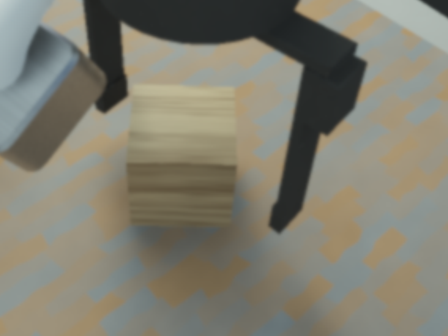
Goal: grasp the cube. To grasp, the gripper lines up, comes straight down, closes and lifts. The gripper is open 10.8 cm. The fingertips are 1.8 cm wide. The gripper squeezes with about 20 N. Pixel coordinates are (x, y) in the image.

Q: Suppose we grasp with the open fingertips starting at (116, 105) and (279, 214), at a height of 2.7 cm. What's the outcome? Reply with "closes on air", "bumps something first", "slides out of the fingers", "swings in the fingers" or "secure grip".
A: secure grip
